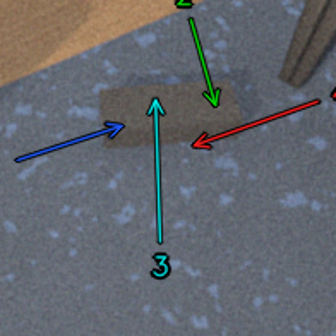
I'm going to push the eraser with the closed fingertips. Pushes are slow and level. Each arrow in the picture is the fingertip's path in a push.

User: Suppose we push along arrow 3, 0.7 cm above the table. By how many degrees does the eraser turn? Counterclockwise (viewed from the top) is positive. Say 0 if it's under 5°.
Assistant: -30
